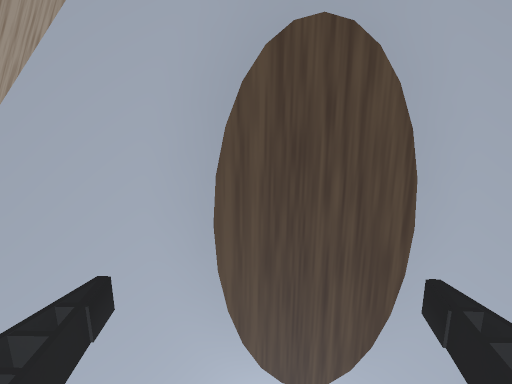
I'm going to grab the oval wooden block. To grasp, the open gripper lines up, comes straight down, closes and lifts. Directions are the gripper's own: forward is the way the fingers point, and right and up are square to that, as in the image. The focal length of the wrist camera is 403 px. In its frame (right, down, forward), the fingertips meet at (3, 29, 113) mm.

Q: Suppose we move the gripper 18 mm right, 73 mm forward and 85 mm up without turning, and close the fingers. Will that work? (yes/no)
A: no

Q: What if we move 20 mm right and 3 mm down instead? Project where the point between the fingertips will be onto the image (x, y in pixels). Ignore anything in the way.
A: (336, 303)

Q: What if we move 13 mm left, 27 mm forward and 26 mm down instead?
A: (231, 317)

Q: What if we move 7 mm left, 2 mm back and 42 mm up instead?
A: (235, 149)

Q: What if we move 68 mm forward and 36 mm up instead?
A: (267, 131)

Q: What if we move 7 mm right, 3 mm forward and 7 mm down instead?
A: (289, 312)

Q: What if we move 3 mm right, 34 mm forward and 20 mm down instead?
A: (273, 294)

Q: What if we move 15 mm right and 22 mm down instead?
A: (318, 360)
